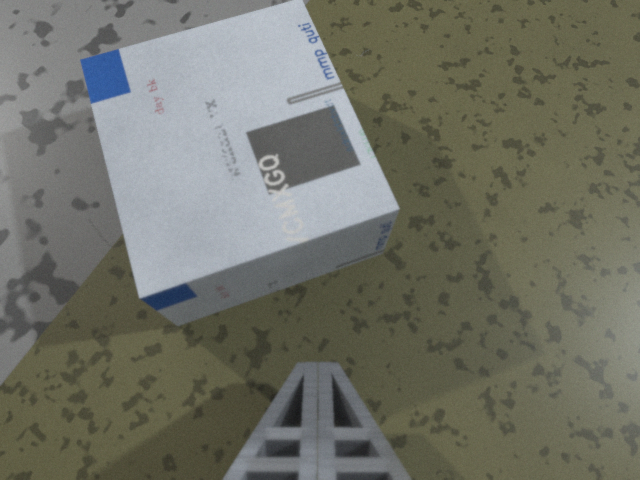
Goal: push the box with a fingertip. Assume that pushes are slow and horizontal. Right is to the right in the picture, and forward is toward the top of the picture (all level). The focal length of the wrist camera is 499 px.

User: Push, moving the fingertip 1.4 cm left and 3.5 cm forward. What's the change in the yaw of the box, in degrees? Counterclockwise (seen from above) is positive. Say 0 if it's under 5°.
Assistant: 0
